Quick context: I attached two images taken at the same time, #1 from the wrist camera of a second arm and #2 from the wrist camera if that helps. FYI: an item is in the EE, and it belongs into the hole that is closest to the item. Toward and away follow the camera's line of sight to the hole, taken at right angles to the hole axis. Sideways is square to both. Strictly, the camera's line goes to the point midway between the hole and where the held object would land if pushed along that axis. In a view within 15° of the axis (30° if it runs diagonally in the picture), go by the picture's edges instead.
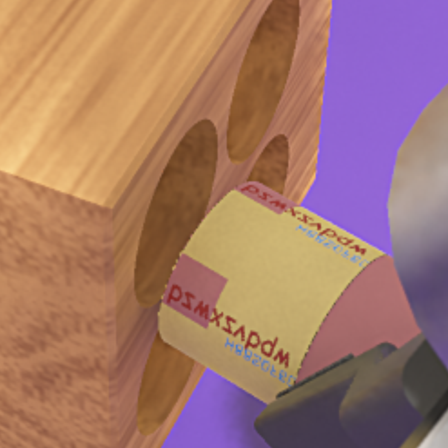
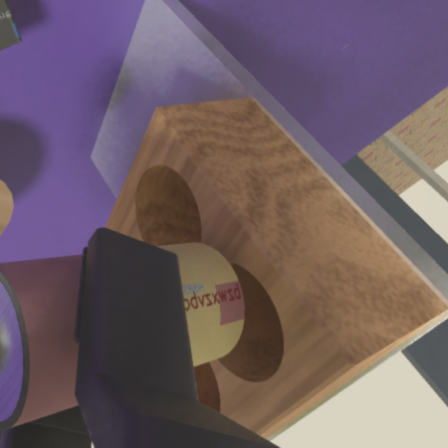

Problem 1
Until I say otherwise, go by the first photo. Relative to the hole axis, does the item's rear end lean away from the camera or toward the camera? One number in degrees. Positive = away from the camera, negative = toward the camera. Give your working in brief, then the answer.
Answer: If it were straight, the item would be seen about 75° from end-on
It's seen about 70° from end-on
Its rear end leans 75 - 70 = 5° toward the camera, so its leading end points away from the camera
So: -5
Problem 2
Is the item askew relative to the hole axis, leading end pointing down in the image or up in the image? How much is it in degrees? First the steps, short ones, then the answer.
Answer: Leading end at (211, 261)
20 mm back along its center line: (329, 331)
If it were straight, that would be at (343, 308)
The difference has a component of 25.6 px down in the image
At about 7.27 px/mm, that's 25.6 / 7.27 = 3.5 mm
Its rear end leans asin(3.5 / 20) = 10° that way, so its leading end points up in the image
So: Up, 10°
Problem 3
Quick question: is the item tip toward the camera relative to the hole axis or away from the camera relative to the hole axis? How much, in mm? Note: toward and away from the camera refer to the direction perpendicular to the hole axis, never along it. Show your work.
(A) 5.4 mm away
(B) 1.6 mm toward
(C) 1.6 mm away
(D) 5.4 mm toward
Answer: The first photo: leading end at (211, 261), hole at (177, 214)
The second photo: leading end at (199, 299), hole at (234, 320)
Let g be the gap along the axis, d the offset away from the first photo's camera, and s the offset downward in the first photo
s ≈ 4.7 mm
In the first photo it looks 6.7 mm out along the axis: 0.96 g + 0.28 d = 6.7
In the second photo it looks -7.0 mm across the axis (down is positive): -0.58 d - 0.82 s = -7.0
Solving: g = 5.4 mm, d = 5.4 mm
So: A
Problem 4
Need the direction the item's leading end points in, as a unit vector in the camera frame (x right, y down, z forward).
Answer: [-0.81, -0.48, 0.34]
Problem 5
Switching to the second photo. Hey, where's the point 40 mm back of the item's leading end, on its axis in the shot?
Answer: (43, 333)
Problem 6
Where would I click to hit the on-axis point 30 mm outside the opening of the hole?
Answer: (122, 368)
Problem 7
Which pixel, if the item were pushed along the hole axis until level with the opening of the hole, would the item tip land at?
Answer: (217, 293)
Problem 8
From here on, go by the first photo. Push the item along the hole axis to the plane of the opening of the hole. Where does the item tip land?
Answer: (176, 249)
